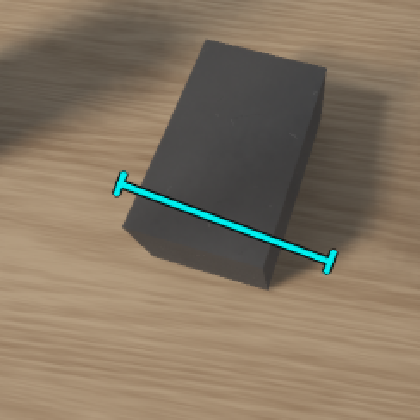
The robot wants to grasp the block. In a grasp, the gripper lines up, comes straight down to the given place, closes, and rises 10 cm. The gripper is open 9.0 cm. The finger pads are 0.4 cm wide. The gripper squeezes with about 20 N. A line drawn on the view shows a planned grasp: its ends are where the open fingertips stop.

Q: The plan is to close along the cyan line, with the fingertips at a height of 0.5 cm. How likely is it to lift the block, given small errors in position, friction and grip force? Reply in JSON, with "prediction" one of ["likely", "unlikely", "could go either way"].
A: {"prediction": "likely"}
